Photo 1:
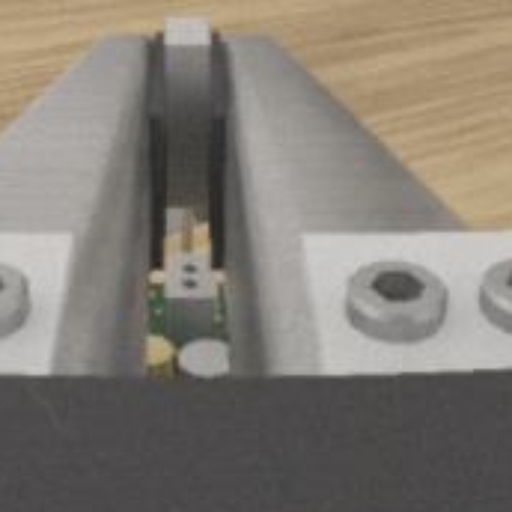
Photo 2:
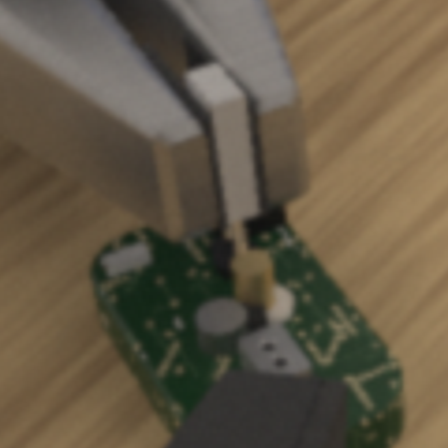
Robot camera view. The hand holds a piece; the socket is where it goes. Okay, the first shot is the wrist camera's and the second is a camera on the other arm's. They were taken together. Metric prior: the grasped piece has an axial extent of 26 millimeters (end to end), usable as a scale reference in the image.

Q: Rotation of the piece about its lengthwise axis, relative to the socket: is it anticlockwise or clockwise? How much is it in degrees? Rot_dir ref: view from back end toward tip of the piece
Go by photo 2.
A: Unclear from this view: somewhere between 15° clockwise and 15° anticlockwise. A closer look or another angle would help.
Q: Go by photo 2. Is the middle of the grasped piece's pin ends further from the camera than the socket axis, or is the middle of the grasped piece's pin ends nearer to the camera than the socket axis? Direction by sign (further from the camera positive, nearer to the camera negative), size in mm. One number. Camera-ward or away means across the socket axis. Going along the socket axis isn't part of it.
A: +9.9
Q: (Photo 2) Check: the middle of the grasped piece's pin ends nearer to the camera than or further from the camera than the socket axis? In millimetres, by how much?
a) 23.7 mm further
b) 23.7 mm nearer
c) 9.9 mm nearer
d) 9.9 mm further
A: d
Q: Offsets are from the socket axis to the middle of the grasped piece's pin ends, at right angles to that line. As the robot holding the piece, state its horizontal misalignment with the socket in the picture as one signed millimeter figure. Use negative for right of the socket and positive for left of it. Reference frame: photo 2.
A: +3.3 mm
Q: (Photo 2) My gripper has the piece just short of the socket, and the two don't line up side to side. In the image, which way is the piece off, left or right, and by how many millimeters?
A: Left, 3.3 mm
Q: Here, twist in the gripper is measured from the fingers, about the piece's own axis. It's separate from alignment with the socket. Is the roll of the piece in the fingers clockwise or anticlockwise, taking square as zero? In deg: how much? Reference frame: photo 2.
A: Hard to tell from this view: probably between 12° clockwise and 18° anticlockwise. A closer look or another angle would help.
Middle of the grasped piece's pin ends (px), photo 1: [187, 242]
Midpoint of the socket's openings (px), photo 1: [190, 275]
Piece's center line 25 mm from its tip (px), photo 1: [187, 40]
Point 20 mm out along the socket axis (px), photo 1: [190, 139]
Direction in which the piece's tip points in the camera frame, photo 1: [0.00, 0.89, 0.45]
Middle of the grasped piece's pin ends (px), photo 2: [235, 242]
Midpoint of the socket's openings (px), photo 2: [274, 353]
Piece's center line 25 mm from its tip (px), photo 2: [215, 91]
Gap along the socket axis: 11.8 mm
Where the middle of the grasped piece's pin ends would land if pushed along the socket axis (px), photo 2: [244, 306]
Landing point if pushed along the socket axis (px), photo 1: [187, 323]
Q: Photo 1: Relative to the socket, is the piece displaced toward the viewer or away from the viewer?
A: Toward the viewer
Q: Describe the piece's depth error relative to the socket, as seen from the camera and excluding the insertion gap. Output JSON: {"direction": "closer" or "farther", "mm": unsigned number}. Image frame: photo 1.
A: {"direction": "closer", "mm": 10.4}
